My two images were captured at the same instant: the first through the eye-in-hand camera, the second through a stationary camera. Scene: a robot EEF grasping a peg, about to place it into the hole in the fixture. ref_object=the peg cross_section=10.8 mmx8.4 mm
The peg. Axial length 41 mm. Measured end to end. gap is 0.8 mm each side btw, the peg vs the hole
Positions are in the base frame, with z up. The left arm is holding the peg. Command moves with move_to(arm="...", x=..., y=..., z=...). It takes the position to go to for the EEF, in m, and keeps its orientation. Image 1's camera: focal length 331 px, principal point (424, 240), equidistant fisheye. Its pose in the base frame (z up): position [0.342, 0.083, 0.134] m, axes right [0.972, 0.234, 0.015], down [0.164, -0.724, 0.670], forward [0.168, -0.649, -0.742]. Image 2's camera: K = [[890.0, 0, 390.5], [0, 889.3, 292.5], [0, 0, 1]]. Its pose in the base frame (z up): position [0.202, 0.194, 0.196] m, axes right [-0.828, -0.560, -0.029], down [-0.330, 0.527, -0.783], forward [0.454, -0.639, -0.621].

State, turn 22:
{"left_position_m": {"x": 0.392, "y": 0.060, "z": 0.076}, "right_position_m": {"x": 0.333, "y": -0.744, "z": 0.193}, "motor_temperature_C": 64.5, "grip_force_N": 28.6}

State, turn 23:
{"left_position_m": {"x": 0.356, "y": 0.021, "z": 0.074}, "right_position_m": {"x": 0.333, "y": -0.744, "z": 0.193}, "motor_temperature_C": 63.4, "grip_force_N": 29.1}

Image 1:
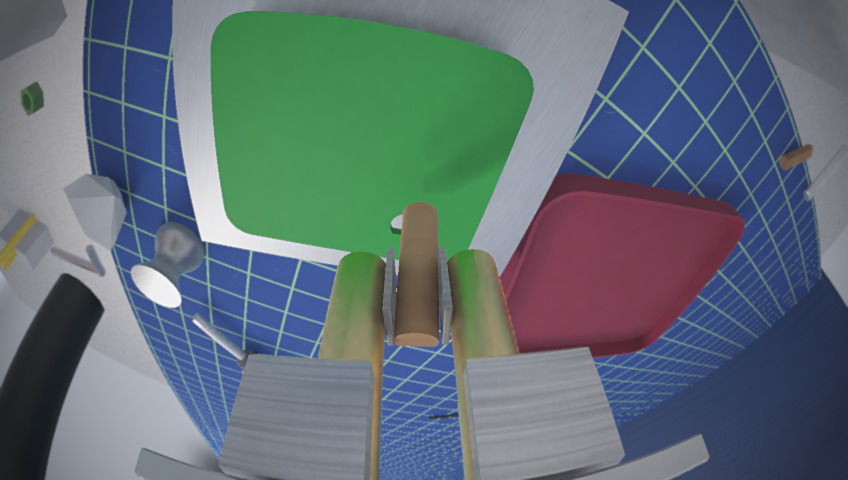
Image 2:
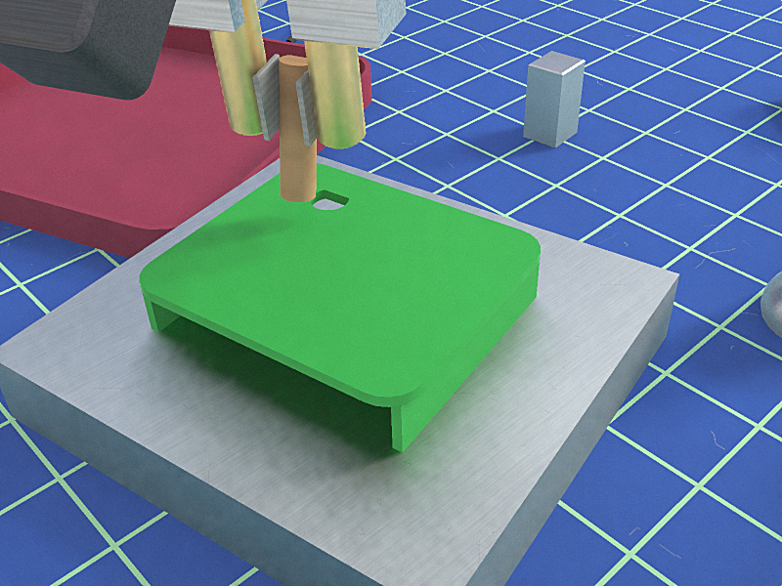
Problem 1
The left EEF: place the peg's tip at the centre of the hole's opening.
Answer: move_to(arm="left", x=0.355, y=0.008, z=0.066)
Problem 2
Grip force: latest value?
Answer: 29.1 N
